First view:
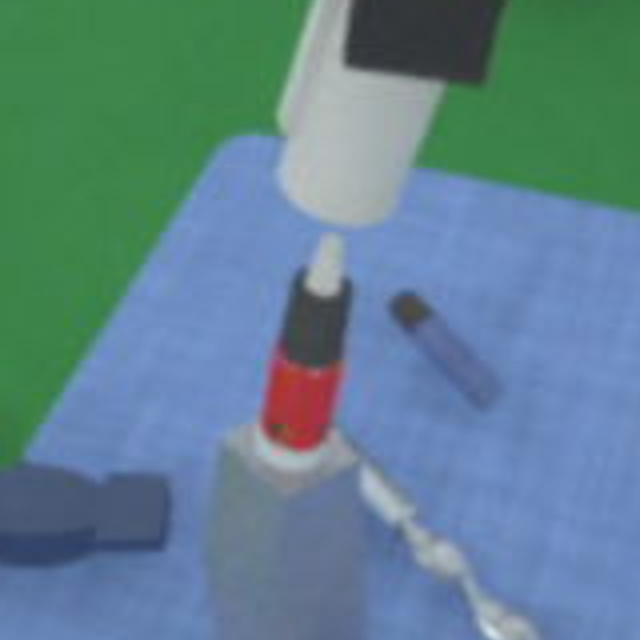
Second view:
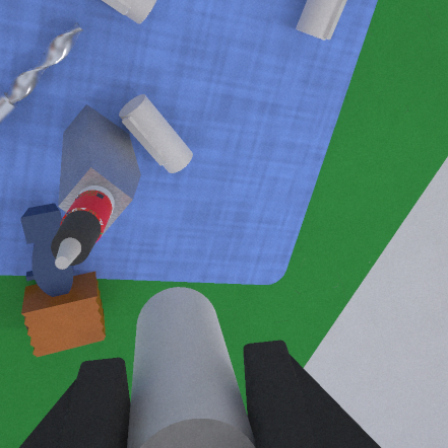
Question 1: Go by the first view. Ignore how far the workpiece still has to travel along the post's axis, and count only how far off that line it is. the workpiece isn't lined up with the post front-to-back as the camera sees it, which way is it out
forward, toward the camera
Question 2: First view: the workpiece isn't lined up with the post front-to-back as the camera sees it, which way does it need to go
back, away from the camera
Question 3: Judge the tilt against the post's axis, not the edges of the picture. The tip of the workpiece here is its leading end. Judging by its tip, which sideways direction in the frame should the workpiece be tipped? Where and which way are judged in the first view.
Right
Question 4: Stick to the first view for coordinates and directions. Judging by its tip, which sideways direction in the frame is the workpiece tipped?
Left
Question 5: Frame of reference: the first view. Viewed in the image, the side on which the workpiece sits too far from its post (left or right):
Left
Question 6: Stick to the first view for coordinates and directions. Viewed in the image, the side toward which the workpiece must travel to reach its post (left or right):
Right
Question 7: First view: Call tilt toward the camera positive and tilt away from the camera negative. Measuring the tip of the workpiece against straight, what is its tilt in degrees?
-4°
